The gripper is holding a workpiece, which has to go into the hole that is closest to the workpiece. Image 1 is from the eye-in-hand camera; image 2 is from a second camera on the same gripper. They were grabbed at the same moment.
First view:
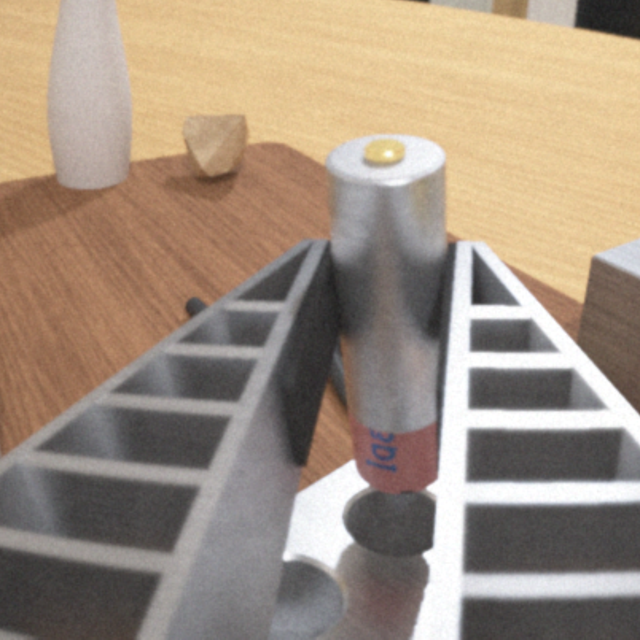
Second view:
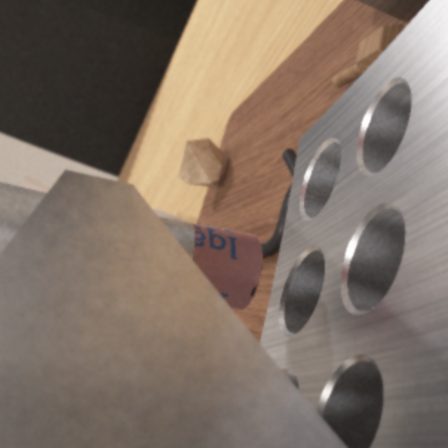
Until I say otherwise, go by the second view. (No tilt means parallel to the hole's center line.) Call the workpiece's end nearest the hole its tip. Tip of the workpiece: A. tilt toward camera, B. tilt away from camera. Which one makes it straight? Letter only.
A
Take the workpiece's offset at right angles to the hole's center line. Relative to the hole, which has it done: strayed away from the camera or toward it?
away
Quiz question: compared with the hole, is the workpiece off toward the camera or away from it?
Away from it
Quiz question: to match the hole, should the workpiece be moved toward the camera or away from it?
Toward it
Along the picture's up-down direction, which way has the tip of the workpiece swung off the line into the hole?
Upward
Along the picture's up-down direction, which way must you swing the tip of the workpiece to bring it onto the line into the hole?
Downward
